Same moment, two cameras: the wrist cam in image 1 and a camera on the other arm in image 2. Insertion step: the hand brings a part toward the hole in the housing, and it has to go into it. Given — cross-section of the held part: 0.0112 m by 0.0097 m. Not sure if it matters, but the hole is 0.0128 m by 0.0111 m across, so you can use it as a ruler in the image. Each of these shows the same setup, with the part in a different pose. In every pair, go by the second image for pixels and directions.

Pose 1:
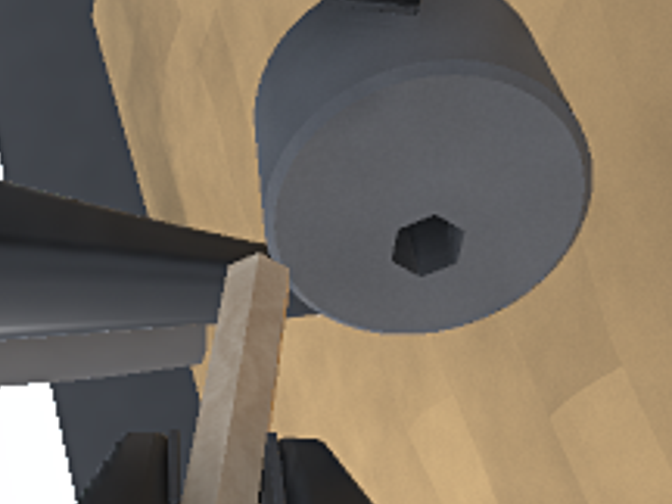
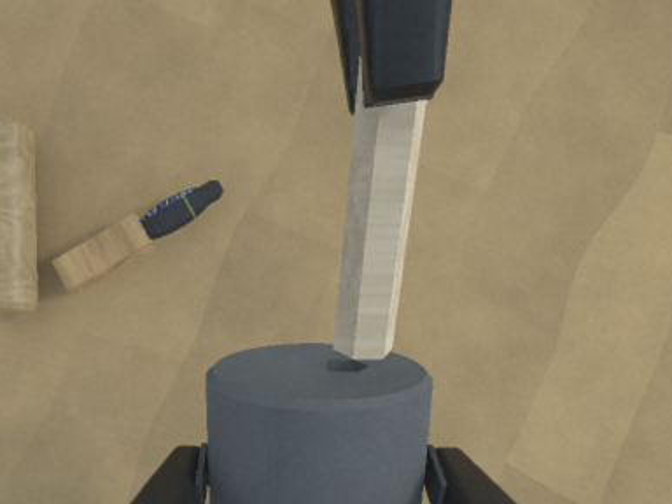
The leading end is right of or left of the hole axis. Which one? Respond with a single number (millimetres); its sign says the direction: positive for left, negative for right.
-4
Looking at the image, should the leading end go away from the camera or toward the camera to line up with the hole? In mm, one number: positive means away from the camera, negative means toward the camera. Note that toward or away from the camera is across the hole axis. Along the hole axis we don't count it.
28
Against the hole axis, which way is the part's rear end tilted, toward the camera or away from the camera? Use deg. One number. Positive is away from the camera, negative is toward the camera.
-8
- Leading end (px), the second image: [362, 350]
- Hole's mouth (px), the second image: [342, 365]
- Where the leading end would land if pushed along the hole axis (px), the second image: [359, 404]

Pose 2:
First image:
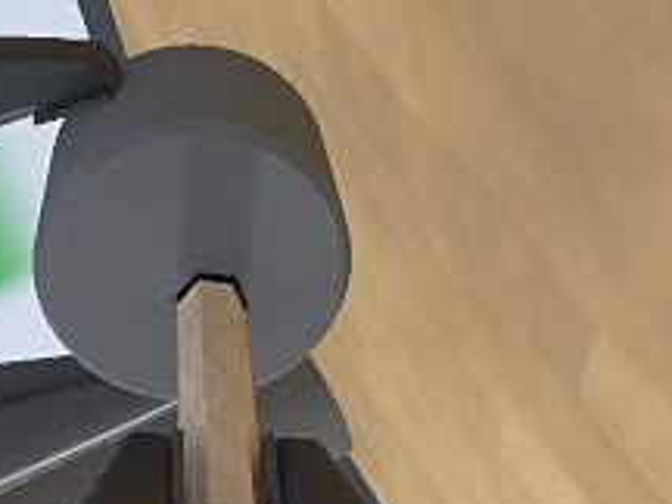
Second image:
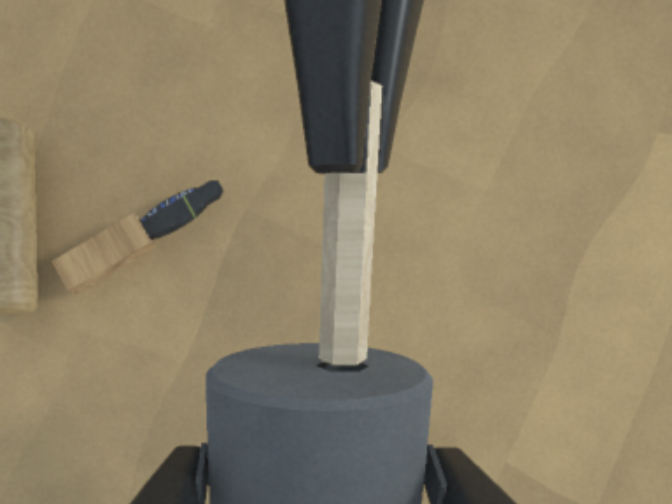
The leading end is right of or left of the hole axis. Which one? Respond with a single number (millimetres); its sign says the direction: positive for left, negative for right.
0
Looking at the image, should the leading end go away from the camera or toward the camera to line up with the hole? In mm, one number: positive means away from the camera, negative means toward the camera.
0
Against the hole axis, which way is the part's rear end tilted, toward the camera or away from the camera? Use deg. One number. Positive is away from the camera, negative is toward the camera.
0
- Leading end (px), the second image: [342, 360]
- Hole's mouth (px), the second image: [342, 365]
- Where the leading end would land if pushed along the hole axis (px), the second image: [342, 365]

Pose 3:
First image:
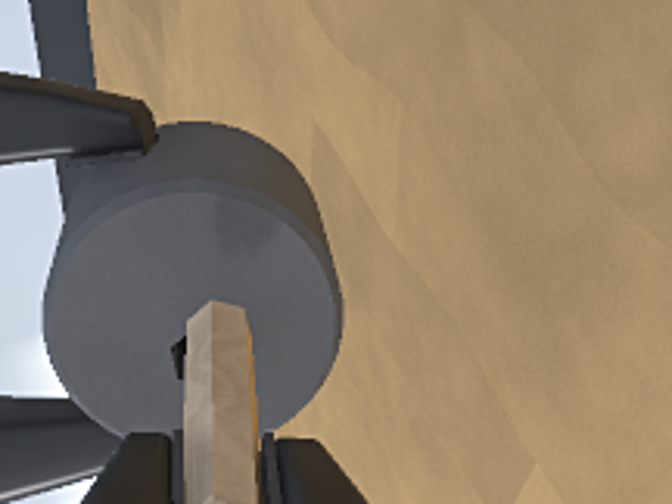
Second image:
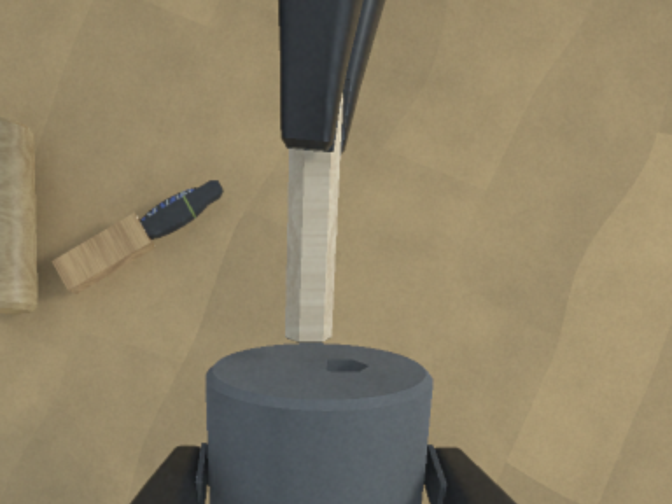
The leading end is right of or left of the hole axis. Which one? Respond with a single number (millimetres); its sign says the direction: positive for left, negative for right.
8
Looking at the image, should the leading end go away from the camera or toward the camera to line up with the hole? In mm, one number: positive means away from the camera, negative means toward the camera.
-3
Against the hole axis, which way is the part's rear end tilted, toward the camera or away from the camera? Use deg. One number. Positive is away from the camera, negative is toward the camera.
-1
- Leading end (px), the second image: [308, 338]
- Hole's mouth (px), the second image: [342, 365]
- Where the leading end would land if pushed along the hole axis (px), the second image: [307, 361]

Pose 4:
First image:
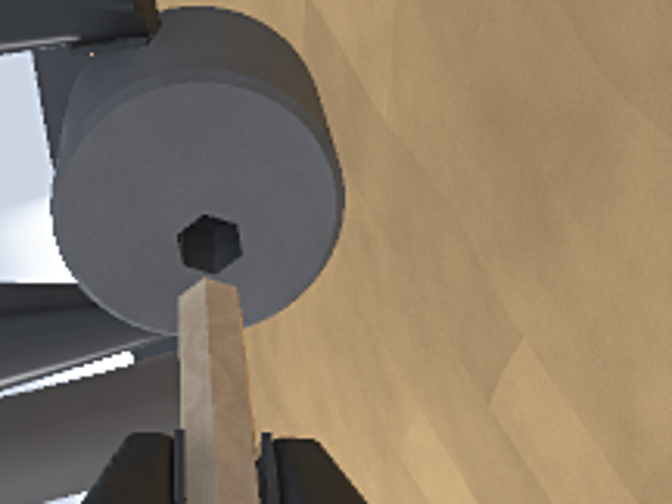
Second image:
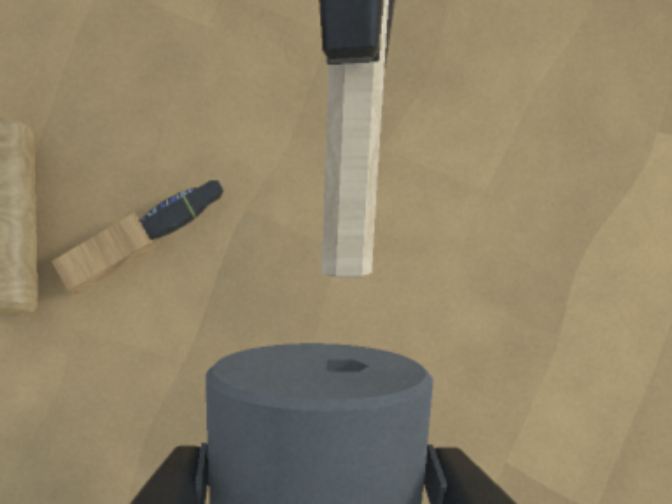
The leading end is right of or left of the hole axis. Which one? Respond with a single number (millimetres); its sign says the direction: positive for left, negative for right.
0
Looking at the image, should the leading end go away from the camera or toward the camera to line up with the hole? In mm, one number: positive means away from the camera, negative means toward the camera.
1
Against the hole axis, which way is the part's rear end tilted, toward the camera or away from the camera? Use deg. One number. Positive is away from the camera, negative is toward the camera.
0
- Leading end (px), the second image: [346, 274]
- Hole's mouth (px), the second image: [342, 365]
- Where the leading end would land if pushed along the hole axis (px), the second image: [342, 366]

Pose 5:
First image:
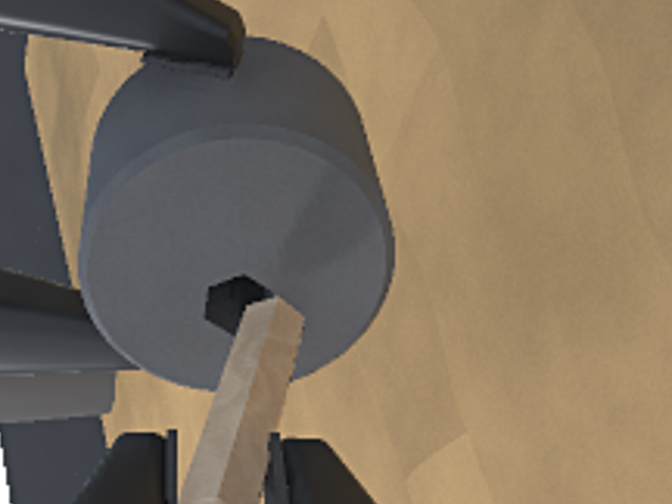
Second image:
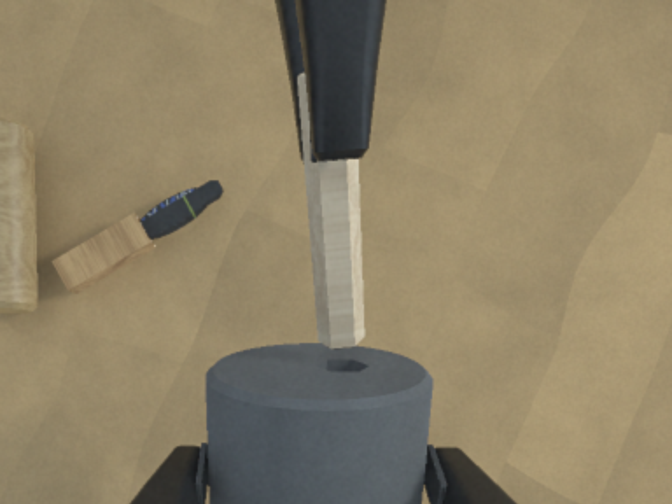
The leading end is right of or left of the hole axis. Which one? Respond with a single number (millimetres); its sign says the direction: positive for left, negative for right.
1
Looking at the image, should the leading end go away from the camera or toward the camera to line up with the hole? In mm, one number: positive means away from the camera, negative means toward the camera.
-6
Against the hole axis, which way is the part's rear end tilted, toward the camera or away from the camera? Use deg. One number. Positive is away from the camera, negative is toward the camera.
-13
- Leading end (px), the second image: [341, 340]
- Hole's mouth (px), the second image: [342, 365]
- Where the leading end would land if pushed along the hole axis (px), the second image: [340, 359]

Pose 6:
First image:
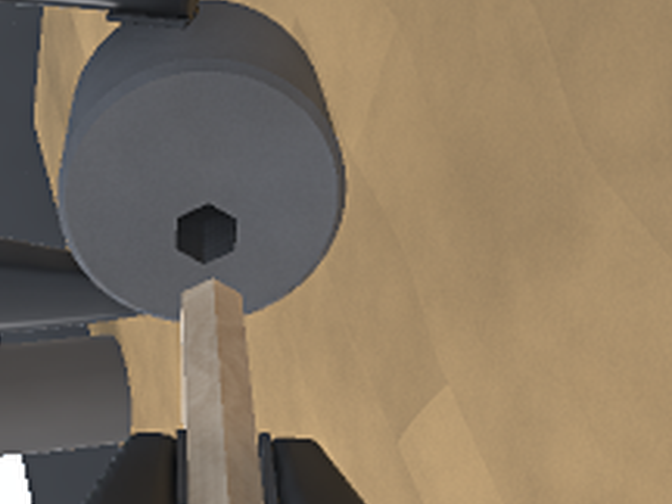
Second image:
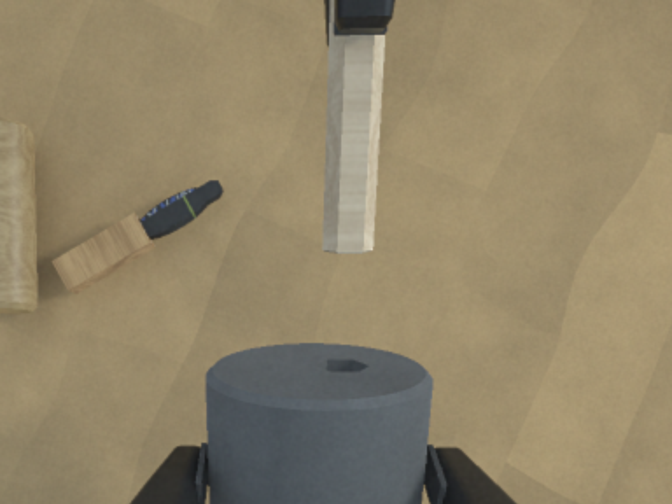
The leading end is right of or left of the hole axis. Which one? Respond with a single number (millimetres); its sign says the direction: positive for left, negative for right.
0
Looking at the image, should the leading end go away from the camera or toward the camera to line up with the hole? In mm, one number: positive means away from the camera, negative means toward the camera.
0
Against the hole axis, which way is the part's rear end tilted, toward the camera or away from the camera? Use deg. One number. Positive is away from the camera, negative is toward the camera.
0
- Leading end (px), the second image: [347, 251]
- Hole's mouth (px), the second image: [342, 365]
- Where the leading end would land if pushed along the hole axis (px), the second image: [342, 365]
